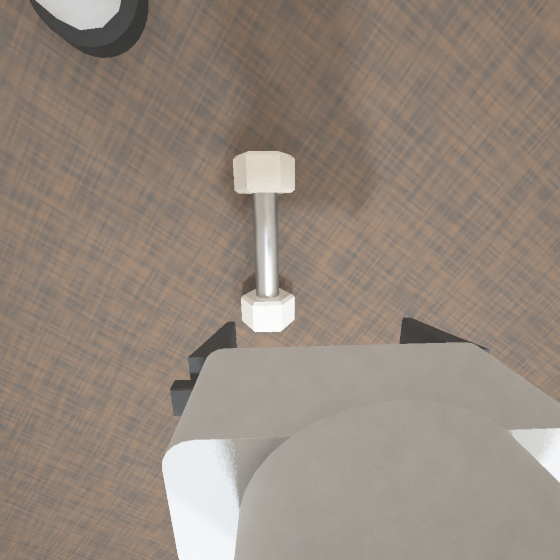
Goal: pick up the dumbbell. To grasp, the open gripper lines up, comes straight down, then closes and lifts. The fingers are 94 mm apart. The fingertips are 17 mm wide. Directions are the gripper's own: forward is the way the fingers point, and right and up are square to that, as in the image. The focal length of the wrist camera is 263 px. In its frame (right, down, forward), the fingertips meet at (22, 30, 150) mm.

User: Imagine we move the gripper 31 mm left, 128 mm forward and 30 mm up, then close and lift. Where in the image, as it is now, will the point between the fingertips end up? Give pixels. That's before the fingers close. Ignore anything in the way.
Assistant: (267, 245)

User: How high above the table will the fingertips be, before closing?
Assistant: 21 mm

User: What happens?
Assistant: It's held firmly, and lifts cleanly.

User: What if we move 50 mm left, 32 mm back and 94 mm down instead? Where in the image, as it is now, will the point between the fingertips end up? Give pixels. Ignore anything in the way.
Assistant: (233, 516)

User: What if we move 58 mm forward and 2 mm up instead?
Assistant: (306, 295)
